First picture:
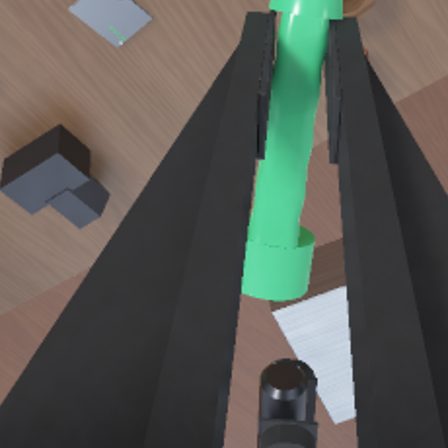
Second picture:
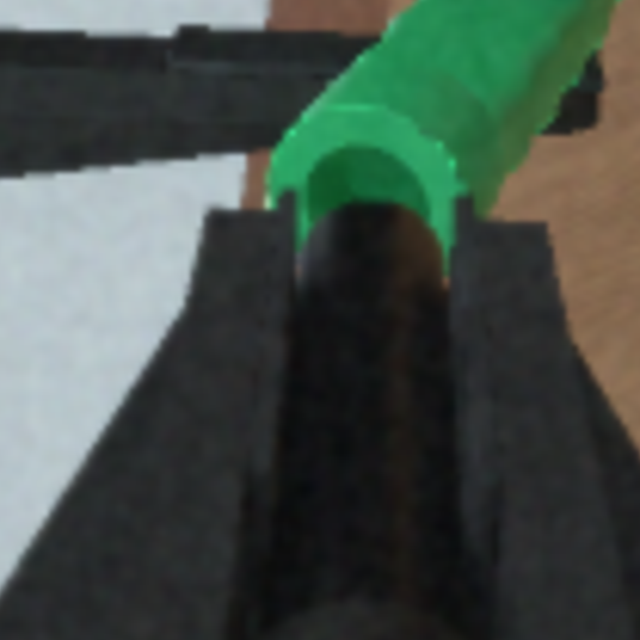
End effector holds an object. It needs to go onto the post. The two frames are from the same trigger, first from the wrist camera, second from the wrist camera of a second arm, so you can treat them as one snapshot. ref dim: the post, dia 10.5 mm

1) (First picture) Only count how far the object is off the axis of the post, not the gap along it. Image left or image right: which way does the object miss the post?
Image left
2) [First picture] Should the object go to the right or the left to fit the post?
It should go to the right.
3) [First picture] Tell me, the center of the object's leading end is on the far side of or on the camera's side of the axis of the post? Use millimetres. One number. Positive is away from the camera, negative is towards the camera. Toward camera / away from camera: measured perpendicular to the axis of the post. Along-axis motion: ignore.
-0.4
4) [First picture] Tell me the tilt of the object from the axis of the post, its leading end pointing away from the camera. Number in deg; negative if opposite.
-18
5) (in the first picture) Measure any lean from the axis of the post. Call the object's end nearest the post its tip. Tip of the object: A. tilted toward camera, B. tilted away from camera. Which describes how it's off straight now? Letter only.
A
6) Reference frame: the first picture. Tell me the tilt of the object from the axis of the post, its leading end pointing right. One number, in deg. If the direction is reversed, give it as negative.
-6
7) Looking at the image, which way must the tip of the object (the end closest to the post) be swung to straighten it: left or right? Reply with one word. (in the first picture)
right
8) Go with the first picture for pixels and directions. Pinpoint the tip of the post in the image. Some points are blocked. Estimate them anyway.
(283, 375)
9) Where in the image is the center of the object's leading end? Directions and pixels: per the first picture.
(265, 282)
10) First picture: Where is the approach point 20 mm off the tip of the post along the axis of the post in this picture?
(287, 301)
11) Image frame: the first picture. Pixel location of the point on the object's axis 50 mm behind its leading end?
(300, 45)
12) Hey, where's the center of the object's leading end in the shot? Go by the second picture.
(366, 205)
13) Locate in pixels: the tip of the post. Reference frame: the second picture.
(372, 261)
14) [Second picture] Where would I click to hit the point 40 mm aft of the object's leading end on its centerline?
(496, 37)
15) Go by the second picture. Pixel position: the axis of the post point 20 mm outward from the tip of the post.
(373, 169)
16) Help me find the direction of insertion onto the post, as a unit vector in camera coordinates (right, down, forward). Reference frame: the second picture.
[-0.04, 0.30, -0.95]
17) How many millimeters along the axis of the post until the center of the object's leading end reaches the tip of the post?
24.9 mm
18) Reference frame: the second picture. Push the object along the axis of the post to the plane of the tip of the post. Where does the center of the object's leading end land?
(363, 324)
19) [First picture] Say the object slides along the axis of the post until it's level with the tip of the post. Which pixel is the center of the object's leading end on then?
(261, 375)
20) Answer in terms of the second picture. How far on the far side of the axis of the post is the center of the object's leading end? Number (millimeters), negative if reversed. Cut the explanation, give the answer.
4.8
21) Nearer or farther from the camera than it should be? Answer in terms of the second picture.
farther
